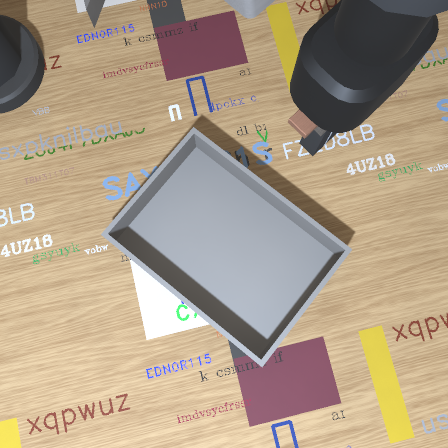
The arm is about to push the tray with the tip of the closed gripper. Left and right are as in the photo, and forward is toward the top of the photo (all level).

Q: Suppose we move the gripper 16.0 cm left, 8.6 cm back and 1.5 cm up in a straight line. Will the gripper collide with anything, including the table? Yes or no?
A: No
